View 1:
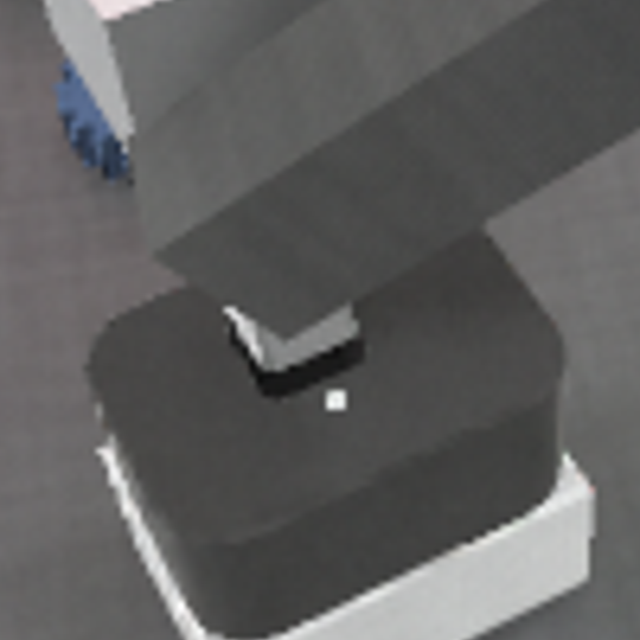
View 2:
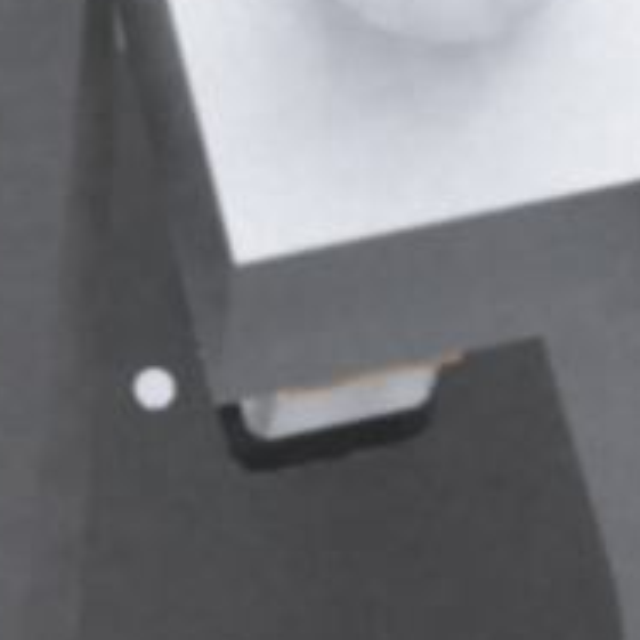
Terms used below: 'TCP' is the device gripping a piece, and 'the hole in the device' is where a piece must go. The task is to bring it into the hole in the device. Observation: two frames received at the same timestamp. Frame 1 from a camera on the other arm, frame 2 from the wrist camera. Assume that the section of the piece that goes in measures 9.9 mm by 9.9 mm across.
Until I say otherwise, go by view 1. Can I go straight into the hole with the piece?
Yes. It's lined up and straight, so slide it straight in.

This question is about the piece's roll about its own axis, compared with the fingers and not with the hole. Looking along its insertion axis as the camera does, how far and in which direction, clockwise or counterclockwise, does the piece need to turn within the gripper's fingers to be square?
It needs to turn 14° clockwise in the fingers.

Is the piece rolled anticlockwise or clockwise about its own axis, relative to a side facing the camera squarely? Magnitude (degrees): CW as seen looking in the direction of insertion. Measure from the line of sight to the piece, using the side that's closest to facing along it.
17° anticlockwise
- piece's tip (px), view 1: (291,322)
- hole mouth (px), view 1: (297,339)
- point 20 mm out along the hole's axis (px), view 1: (272,201)
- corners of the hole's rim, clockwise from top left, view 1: (222,322), (323,278), (374,356), (269,403)
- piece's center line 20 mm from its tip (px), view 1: (265,180)
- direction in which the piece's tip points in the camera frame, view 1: [0.03, 0.56, 0.83]
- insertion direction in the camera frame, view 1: [0.03, 0.55, 0.83]
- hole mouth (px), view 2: (312,355)
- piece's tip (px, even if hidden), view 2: (319,335)
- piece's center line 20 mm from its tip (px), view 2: (354,201)
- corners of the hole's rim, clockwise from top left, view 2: (186,279), (387,237), (441,432), (234,479)
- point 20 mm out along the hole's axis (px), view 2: (343,225)
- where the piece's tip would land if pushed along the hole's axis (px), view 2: (316,350)
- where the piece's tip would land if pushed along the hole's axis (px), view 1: (294,338)
